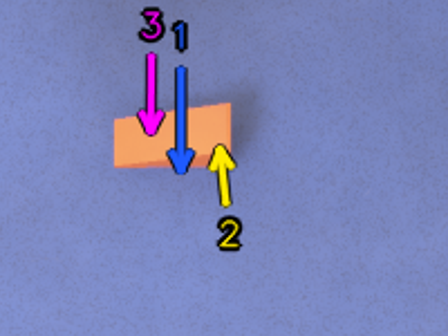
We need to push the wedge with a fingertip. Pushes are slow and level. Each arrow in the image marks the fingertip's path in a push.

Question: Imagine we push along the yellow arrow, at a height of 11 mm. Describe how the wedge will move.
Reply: It slides, and turns counterclockwise by about 25° (seen from above).
